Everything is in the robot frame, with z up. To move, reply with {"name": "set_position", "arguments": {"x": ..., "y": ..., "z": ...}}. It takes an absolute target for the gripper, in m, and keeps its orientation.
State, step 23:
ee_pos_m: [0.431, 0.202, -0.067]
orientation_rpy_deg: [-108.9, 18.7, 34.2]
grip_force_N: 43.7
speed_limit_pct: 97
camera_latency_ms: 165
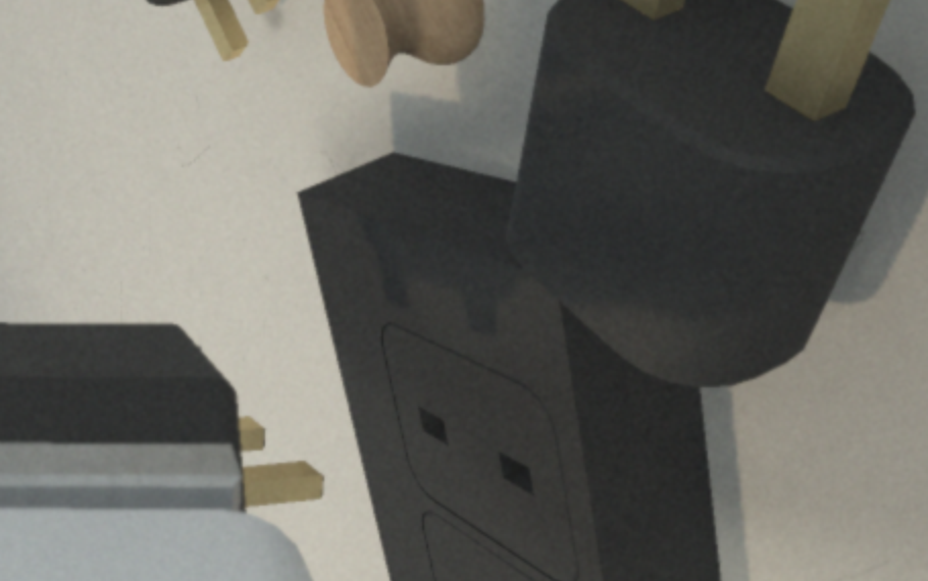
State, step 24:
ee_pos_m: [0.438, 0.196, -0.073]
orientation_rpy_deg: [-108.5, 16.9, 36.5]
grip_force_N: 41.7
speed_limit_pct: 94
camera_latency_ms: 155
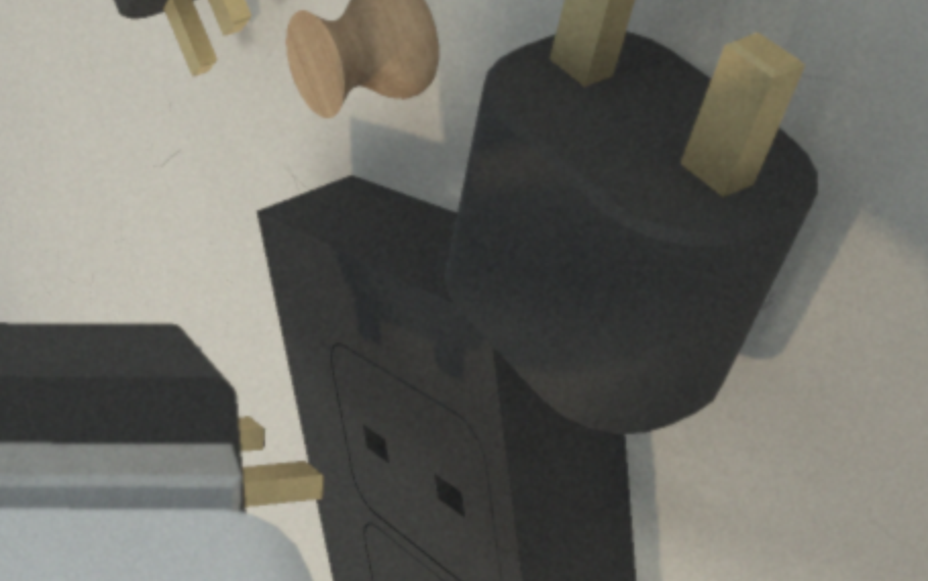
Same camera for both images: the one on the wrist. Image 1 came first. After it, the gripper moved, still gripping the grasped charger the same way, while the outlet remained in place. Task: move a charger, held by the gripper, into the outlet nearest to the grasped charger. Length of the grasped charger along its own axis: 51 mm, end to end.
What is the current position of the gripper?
[0.438, 0.196, -0.073]

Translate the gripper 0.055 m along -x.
{"name": "set_position", "arguments": {"x": 0.383, "y": 0.196, "z": -0.073}}
